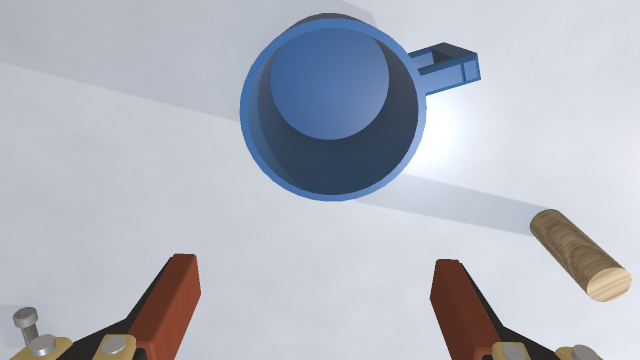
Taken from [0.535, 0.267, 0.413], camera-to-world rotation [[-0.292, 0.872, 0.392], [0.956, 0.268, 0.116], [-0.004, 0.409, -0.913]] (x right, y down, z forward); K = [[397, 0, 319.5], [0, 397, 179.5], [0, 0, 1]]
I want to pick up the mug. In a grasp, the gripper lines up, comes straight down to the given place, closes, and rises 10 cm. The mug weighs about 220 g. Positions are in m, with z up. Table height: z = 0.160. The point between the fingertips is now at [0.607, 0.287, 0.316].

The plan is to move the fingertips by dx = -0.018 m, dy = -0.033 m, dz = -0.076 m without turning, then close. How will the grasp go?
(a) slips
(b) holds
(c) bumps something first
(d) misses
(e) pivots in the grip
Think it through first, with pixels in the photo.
Open fingertips: [181, 119] and [337, 122]
Their height above the table: 0.079 m
Way in: clear.
The fingers overlap it by 0.006 m from their tips.
Width at the pads: 0.004 m
Once gripped, the pads press on it head-on.
Weight: about 220 g
Center of mass: [341, 91], 0.044 m horizontally from the middle of where it's gripped
The pads can hold that.
Answer: b
